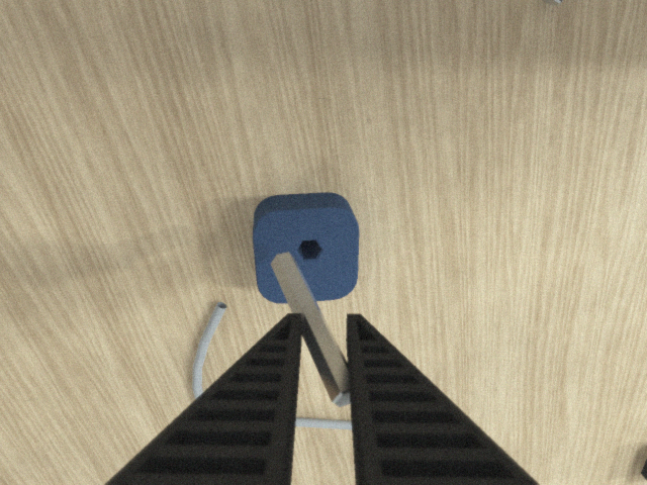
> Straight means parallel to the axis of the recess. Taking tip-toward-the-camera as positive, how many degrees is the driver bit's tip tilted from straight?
17 degrees
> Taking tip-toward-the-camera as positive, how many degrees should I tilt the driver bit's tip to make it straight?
-17 degrees
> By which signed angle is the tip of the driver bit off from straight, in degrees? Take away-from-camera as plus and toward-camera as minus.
-17°
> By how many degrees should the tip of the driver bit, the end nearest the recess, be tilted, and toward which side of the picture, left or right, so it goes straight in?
14° to the right
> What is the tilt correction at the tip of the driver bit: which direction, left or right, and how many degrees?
Right, 14°
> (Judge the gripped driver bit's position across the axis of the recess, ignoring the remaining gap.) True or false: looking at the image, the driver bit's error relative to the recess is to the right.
False
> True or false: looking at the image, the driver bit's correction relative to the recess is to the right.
True
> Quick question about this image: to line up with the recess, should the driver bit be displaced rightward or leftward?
It should be displaced rightward.
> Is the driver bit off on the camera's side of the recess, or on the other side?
the camera's side
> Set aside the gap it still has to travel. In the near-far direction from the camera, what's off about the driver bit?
It's too near the camera.
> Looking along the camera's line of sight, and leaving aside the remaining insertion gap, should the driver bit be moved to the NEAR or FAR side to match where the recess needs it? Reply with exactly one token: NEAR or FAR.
FAR
